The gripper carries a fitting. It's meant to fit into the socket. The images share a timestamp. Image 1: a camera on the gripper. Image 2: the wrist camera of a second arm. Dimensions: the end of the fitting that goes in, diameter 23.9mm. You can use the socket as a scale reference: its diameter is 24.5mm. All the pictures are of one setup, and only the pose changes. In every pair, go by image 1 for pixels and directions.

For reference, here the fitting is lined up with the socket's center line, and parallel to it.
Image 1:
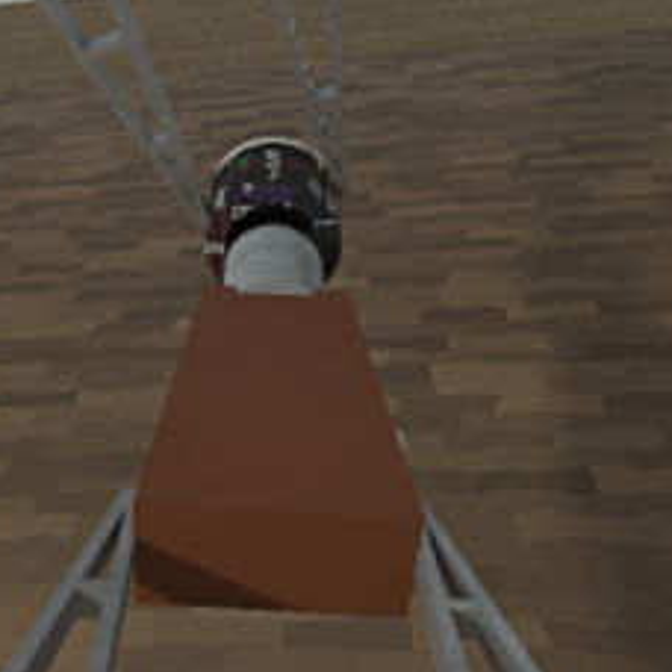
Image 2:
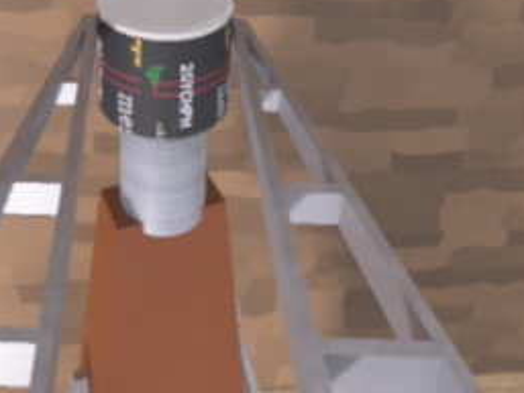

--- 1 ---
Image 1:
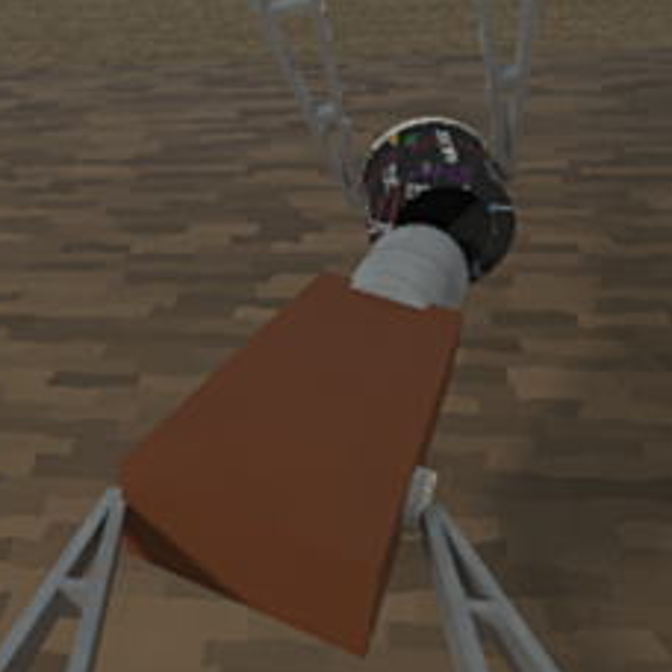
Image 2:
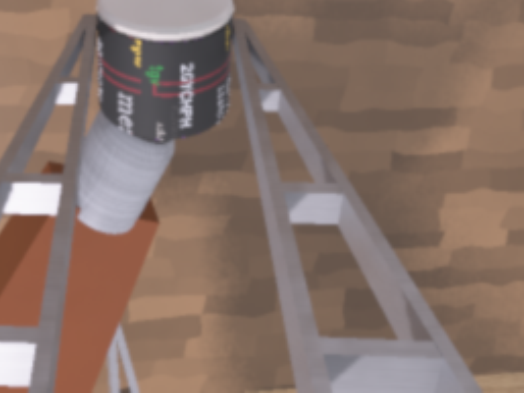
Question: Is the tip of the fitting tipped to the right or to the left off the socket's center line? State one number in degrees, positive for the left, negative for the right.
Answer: -24.9
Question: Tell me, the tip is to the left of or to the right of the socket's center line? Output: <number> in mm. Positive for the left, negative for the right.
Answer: 5.9
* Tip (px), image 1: (424, 260)
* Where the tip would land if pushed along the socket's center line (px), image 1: (420, 243)
